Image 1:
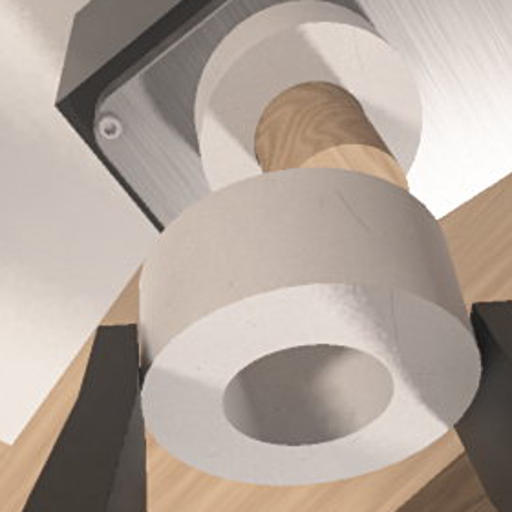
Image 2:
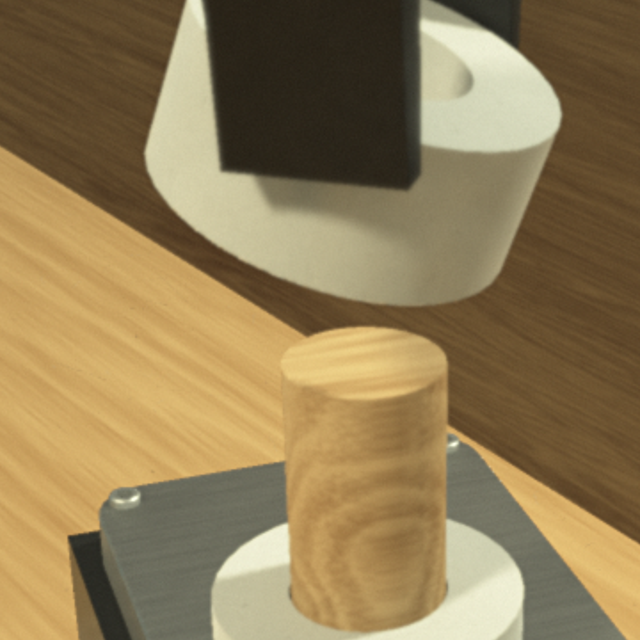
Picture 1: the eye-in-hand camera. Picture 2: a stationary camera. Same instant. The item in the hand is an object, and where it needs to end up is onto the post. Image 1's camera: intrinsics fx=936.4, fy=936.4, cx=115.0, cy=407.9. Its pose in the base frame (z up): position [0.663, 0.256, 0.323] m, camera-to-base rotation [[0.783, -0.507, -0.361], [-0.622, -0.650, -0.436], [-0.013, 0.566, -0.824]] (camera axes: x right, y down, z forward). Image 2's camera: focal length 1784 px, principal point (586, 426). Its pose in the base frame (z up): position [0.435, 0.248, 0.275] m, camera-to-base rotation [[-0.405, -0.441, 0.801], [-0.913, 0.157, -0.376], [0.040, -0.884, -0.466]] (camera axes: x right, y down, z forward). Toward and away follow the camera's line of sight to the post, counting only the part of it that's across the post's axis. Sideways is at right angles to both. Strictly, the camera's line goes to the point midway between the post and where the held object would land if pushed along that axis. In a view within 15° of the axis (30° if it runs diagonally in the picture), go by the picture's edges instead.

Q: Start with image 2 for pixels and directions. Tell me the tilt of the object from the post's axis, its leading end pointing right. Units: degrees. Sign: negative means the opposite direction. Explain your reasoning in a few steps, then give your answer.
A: Leading end at (328, 201)
10 mm back along its center line: (352, 132)
If it were straight, that would be at (326, 125)
The difference has a component of 25.6 px right
At about 8.16 px/mm, that's 25.6 / 8.16 = 3.1 mm
Its tail end leans asin(3.1 / 10) = 18° that way, so its leading end points left
Final answer: -18

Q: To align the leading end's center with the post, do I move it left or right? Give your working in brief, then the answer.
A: Leading end at (328, 201), post at (364, 361)
Gap along the axis ≈ 28.8 mm
Pushed straight on, it lands at (334, 404)
Its miss has a component of 30.4 px left
Scale that way ≈ 7.35 px/mm
Offset = 30.4 / 7.35 = 4.1 mm
Final answer: Right

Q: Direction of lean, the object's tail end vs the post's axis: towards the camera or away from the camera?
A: Towards

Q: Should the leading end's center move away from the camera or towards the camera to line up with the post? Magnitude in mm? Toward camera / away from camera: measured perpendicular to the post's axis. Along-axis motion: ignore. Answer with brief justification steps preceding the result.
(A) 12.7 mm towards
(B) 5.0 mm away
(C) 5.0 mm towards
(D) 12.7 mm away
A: Image 2: leading end at (328, 201), post at (364, 361)
Image 1: leading end at (290, 286), post at (344, 208)
Let g be the gap along the axis, d the offset away from image 2's camera, and s the offset to the right in image 2
s ≈ -4.1 mm
In image 2 it looks 20.3 mm out along the axis: 0.9 g + 0.44 d = 20.3
In image 1 it looks -12.0 mm across the axis (right is positive): 0.99 d - 0.15 s = -12.0
Solving: g = 28.8 mm, d = -12.7 mm
Final answer: D
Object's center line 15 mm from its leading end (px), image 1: (301, 362)
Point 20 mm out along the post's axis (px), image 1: (367, 256)
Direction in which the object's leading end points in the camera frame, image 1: [0.00, -0.81, 0.59]
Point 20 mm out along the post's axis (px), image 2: (361, 228)
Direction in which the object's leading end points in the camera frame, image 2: [-0.36, 0.79, 0.50]
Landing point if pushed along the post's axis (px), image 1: (267, 212)

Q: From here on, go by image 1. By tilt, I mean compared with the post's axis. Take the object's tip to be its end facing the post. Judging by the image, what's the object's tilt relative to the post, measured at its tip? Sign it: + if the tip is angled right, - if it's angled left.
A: 8°

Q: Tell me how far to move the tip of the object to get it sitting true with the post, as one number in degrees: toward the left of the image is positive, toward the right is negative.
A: 8°
